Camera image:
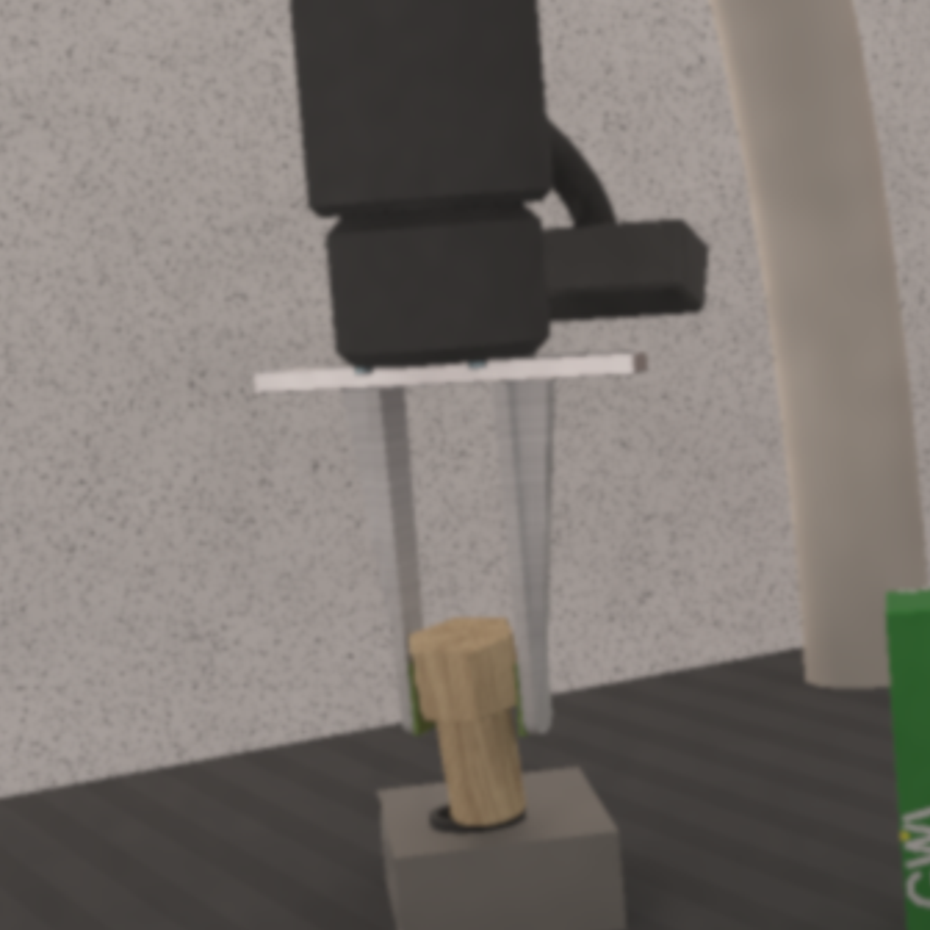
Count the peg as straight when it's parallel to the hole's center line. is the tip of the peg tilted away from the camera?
yes
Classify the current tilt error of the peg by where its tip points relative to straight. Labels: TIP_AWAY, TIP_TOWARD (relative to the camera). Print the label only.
TIP_AWAY
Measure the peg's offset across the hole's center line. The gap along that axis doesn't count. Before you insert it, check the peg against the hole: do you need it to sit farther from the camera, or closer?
Farther
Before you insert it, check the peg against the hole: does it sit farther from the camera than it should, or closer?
Closer
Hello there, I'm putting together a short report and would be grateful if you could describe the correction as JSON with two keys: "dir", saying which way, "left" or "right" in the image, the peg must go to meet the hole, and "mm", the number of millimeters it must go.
{"dir": "left", "mm": 3}
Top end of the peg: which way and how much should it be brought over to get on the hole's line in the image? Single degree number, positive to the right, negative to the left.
4°
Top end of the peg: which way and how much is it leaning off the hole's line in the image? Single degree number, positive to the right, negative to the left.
-4°
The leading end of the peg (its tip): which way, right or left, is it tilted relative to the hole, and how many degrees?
Right, 4°
